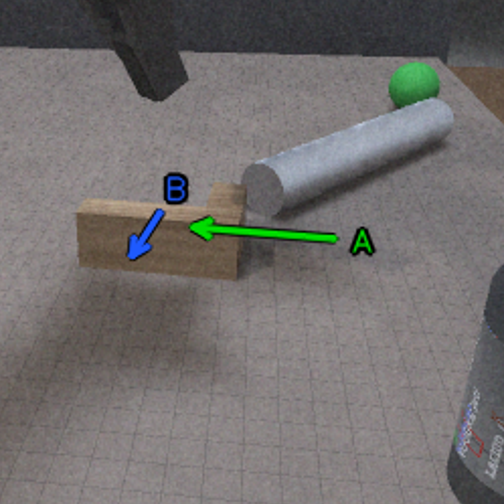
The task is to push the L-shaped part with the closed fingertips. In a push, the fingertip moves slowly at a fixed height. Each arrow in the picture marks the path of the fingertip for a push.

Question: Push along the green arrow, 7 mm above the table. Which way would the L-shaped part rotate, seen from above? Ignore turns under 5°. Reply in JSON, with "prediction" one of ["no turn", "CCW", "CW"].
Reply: {"prediction": "CCW"}
